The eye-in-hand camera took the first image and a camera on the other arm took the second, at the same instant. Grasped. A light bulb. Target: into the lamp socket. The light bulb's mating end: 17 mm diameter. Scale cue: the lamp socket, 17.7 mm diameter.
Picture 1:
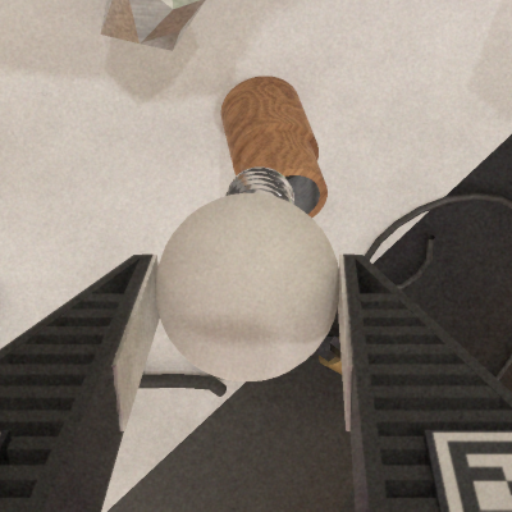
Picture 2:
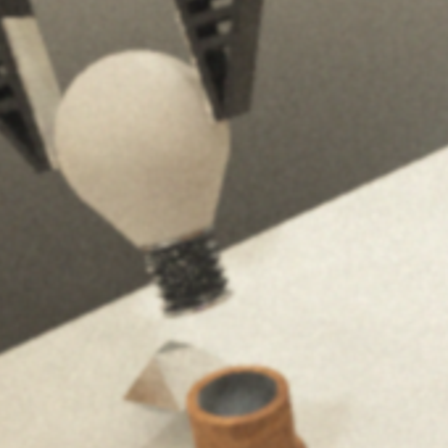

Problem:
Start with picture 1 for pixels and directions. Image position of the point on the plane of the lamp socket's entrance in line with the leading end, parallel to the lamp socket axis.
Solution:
(251, 163)
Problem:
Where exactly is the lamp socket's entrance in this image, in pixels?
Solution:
(289, 199)
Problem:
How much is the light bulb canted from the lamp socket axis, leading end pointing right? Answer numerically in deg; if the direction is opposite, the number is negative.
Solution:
10
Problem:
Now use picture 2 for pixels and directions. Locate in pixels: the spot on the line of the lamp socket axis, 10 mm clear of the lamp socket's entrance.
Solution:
(230, 354)
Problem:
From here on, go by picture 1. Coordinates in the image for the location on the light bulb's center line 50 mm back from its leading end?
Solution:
(244, 320)
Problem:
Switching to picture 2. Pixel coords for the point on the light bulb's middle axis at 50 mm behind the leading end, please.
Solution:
(126, 86)
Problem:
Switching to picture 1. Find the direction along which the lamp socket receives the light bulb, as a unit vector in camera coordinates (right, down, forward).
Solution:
[-0.23, -0.59, 0.77]
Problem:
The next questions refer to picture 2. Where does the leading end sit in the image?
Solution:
(198, 306)
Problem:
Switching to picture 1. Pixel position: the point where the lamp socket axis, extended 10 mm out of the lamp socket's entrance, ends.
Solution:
(297, 224)
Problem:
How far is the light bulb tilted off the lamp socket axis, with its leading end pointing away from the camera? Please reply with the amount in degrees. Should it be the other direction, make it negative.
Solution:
18
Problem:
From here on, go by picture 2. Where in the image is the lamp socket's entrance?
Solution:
(237, 393)
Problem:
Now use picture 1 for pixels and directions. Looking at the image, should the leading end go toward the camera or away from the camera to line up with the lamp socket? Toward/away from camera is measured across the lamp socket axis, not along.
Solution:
Away
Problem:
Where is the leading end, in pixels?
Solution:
(260, 195)
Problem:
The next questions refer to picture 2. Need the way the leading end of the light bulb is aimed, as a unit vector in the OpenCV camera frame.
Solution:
[0.28, 0.94, 0.20]
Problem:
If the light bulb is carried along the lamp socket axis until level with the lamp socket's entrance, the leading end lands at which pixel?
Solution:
(208, 355)
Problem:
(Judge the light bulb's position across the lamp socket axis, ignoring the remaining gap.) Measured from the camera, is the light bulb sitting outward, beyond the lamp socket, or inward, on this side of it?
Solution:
Outward
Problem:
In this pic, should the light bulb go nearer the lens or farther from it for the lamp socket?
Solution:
Nearer
